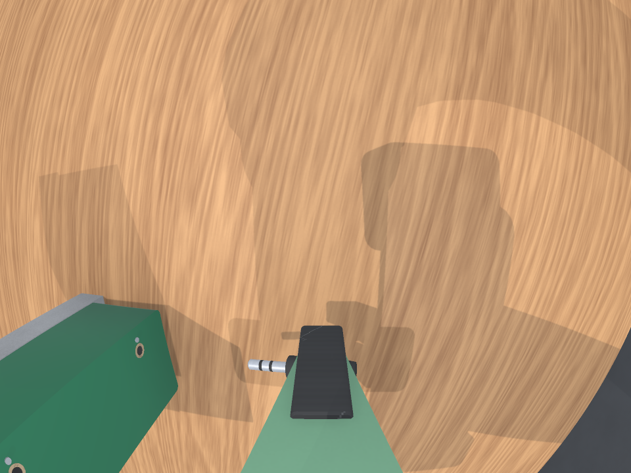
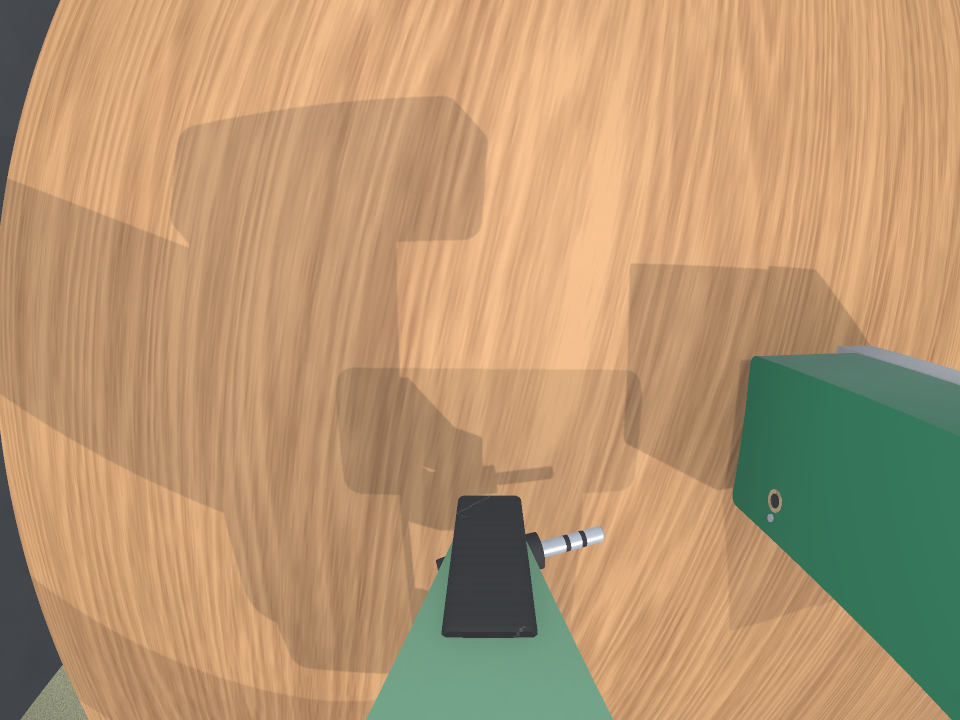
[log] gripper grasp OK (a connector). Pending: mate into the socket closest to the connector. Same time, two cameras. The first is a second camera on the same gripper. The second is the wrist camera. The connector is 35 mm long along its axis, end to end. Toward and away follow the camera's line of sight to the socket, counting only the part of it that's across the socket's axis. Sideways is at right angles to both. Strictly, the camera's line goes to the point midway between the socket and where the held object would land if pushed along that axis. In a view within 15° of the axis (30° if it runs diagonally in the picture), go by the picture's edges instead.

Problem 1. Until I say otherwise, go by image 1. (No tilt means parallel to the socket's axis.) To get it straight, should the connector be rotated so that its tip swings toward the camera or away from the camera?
Toward the camera
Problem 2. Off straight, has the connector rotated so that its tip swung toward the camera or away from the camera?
Away from the camera
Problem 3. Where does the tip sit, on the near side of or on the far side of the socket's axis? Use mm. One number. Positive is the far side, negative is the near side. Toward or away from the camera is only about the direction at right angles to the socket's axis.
-1.2
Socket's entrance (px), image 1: (139, 350)
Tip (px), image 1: (249, 364)
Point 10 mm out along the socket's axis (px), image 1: (160, 354)
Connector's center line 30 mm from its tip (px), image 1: (340, 369)
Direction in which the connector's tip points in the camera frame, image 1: [-0.97, 0.06, 0.24]
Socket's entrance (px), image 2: (774, 501)
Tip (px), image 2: (602, 533)
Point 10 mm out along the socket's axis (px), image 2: (741, 507)
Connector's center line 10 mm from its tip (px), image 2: (557, 545)
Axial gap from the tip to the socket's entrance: 44.7 mm
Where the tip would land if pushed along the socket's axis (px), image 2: (775, 505)
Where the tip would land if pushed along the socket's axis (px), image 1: (138, 349)
